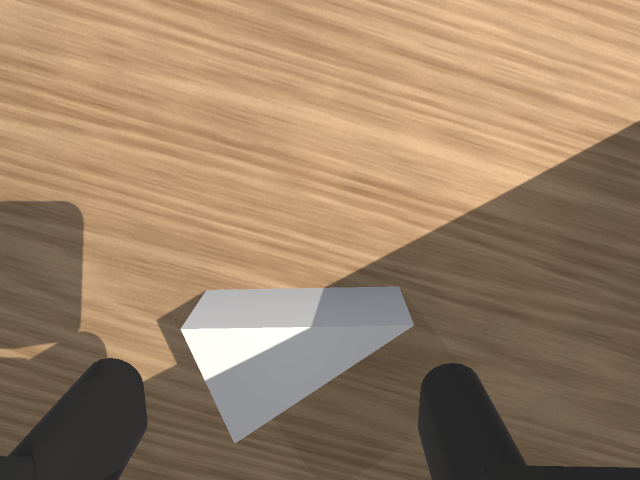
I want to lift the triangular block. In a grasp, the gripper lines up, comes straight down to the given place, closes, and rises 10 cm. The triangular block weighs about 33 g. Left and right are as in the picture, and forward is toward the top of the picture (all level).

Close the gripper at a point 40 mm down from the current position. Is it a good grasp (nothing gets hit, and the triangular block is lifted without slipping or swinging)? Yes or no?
No
